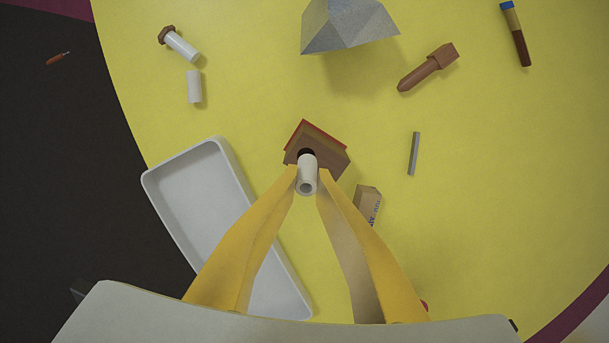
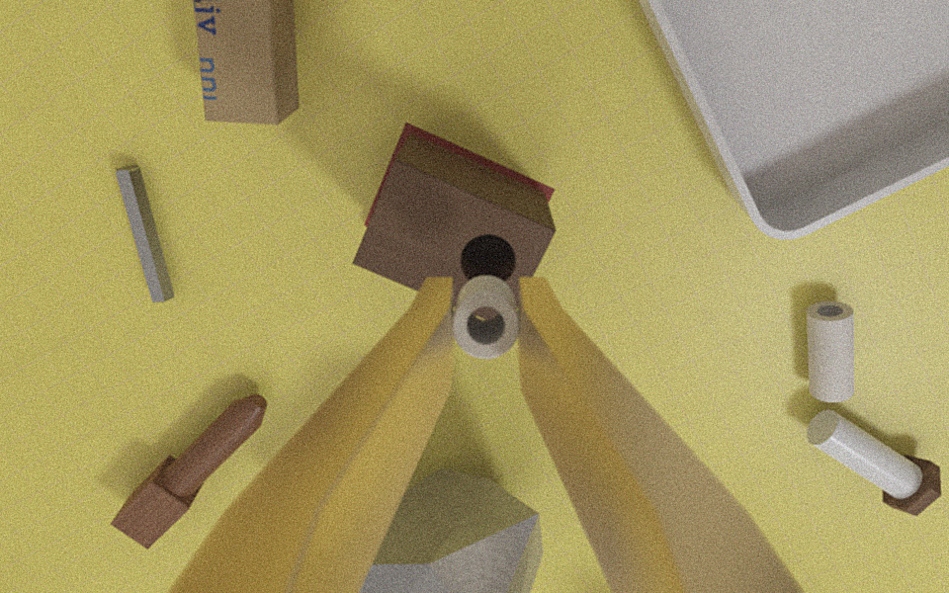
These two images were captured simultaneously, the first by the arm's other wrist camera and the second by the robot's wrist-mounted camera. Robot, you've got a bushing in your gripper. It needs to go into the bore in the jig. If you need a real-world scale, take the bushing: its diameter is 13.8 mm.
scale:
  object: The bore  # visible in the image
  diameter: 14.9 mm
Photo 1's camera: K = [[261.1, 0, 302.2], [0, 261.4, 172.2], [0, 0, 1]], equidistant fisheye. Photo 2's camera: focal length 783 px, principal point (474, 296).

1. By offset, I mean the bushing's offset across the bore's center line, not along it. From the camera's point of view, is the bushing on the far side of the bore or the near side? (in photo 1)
The near side
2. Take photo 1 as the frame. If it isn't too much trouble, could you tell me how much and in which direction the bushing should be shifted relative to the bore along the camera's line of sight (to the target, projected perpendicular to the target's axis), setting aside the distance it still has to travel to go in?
3 mm away from the camera
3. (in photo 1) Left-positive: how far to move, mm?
1 mm
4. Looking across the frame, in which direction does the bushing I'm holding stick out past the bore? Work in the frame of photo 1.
To the right.
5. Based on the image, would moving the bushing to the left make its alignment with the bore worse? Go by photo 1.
No
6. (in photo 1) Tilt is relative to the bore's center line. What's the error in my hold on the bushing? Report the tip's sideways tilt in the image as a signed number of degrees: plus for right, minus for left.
2°
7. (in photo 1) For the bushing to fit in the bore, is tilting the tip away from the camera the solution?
Yes
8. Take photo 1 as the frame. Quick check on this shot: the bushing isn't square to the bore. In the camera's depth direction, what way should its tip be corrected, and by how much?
Away from the camera, 13°
